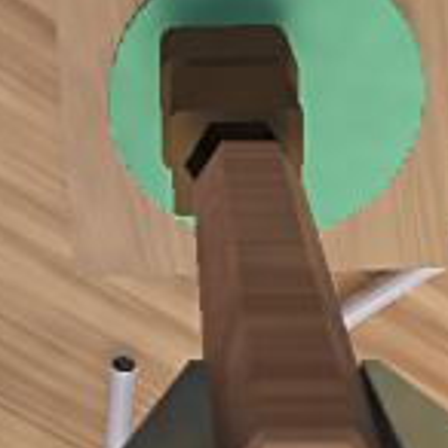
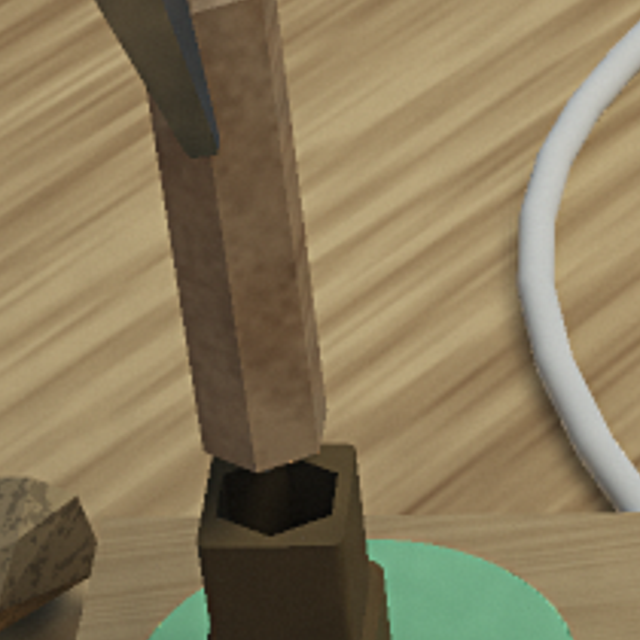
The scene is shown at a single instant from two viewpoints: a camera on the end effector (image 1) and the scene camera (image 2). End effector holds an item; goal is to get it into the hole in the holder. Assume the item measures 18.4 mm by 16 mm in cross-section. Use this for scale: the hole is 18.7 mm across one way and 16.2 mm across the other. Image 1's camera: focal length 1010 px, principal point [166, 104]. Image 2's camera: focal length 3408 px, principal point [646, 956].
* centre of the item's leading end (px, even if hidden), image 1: [247, 183]
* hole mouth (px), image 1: [237, 163]
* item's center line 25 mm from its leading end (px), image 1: [261, 260]
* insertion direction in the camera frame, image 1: [0.00, -0.37, 0.93]
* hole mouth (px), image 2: [277, 494]
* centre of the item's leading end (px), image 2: [266, 437]
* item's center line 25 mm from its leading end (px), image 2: [245, 285]
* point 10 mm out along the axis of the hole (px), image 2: [269, 436]
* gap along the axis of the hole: 9 mm
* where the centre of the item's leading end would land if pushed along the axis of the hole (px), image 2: [273, 489]
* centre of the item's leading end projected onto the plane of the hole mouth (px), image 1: [243, 160]
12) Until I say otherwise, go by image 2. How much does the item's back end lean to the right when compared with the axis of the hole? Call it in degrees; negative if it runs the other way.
0.0
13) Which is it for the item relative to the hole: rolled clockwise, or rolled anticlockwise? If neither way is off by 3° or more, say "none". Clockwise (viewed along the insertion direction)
none
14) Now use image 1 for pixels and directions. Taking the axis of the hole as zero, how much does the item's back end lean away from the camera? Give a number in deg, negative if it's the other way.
0.0
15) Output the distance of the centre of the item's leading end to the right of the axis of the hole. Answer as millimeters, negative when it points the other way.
+1
